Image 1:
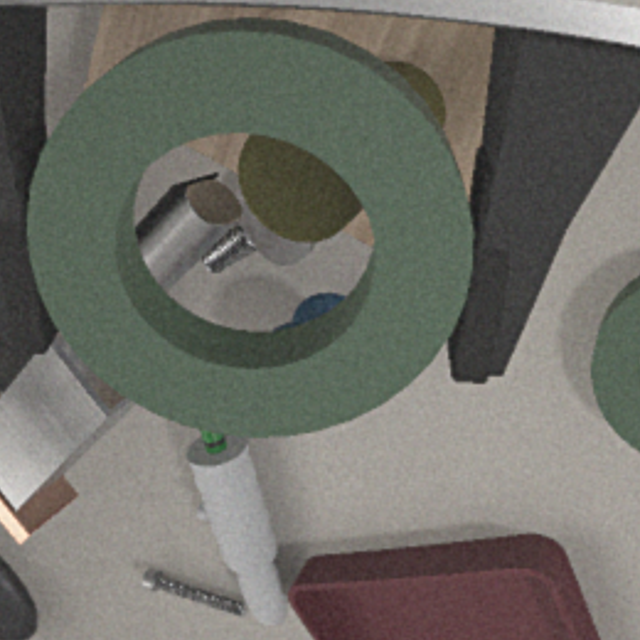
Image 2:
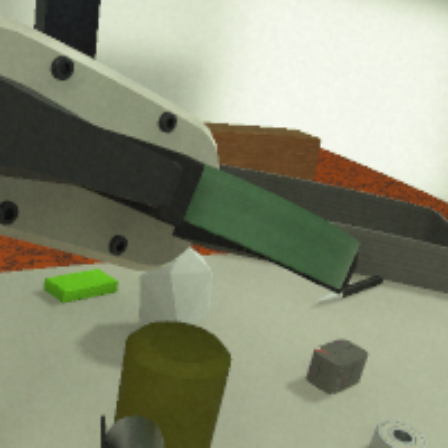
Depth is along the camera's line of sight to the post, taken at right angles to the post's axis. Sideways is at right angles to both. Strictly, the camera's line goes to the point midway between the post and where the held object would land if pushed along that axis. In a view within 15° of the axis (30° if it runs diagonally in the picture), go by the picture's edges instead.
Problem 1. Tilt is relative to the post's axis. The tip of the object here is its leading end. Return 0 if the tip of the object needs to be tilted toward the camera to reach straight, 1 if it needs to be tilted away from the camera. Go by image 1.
0

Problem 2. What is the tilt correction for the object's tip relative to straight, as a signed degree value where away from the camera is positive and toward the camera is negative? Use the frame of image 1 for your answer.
-15°

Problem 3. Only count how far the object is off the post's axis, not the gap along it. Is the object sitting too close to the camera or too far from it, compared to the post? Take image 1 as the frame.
Too close

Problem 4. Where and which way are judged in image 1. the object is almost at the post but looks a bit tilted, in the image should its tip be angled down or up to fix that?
its tip should be angled down.

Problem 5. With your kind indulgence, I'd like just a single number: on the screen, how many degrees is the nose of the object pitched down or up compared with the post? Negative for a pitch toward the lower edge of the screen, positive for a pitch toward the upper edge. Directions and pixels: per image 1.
+14°

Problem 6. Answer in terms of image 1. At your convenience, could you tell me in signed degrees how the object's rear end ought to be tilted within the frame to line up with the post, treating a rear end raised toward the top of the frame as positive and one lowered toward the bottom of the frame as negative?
+14°
